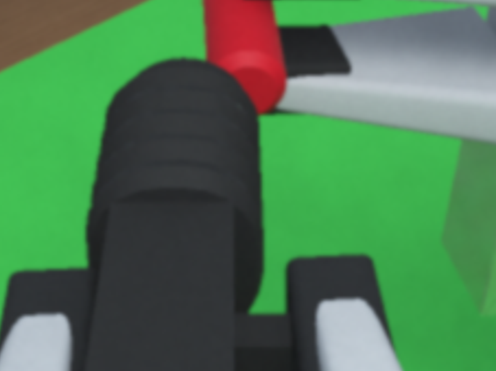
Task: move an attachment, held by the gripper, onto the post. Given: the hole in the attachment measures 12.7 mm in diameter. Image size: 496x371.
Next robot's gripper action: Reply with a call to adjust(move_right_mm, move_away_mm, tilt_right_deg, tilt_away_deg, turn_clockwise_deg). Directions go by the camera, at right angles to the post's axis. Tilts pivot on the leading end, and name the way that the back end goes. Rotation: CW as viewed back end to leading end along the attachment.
adjust(9.5, -0.5, 3, 0, 0)
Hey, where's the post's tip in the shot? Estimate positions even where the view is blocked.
(247, 91)
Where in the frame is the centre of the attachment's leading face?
(184, 112)
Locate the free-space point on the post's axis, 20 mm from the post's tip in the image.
(257, 177)
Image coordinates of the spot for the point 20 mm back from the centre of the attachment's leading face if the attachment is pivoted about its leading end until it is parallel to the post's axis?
(187, 203)
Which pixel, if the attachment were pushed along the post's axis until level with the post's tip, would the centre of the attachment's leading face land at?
(184, 99)
